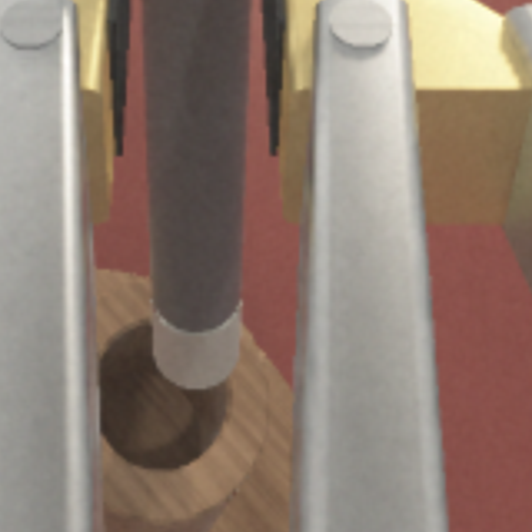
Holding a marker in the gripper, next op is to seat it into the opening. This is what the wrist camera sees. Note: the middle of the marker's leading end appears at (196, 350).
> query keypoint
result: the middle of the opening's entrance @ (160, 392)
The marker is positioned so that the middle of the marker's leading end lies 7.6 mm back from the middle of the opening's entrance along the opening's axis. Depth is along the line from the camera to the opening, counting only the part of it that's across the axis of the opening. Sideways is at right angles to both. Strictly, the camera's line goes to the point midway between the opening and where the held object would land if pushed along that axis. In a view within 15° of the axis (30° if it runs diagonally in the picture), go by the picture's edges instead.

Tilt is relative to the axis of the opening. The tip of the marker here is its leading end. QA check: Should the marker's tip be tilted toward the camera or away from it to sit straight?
The tip should be tilted 7° away from the camera.

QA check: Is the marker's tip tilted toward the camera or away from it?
The tip is tilted 7° toward the camera.

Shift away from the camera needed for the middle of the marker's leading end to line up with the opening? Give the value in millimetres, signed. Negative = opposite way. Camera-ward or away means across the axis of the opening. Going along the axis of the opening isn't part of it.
-5

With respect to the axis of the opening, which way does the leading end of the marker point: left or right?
right

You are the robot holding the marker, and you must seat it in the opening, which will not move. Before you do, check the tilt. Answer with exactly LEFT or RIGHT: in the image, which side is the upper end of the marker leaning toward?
LEFT
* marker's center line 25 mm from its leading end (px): (196, 243)
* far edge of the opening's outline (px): (189, 329)
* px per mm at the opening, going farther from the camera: 7.4
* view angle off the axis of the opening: 18°
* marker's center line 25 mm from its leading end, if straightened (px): (227, 284)
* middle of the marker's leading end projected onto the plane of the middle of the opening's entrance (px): (188, 367)
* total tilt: 15°
